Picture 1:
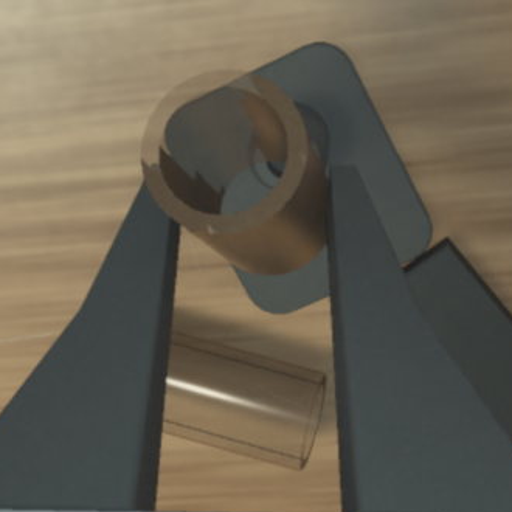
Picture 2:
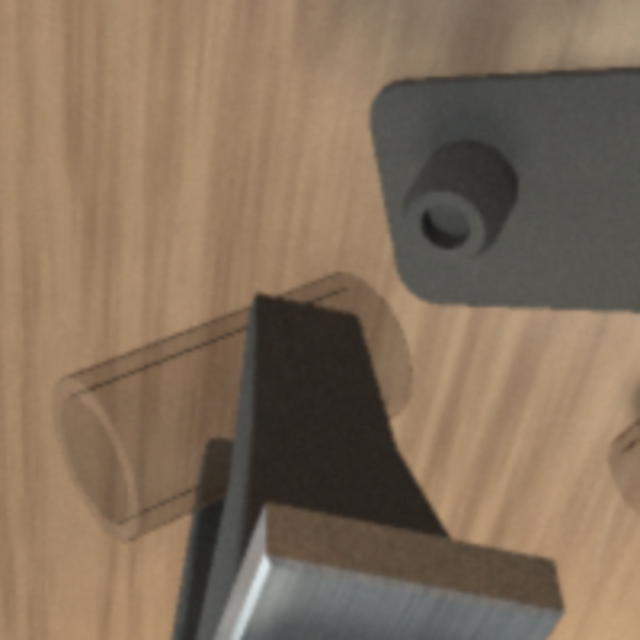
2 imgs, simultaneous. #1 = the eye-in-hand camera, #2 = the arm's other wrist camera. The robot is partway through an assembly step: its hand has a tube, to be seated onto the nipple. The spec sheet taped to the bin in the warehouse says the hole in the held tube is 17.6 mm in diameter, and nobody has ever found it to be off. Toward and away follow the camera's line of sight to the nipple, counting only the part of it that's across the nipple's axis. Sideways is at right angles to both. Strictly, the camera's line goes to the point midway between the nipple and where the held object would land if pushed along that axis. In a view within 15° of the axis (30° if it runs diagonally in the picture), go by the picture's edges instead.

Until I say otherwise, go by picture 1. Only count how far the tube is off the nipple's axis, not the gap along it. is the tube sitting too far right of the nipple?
no
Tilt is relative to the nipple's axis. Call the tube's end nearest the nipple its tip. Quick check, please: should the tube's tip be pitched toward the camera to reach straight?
Yes
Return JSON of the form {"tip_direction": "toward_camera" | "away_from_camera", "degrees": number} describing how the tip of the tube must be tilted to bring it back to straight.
{"tip_direction": "toward_camera", "degrees": 29.3}
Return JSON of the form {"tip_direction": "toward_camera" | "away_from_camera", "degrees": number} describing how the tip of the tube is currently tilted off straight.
{"tip_direction": "away_from_camera", "degrees": 29.3}
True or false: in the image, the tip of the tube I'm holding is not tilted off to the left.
True
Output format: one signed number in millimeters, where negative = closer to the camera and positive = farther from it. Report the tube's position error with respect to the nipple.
-2
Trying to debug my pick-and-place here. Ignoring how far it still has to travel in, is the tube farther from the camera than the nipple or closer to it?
Closer
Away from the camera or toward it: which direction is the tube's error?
Toward the camera.
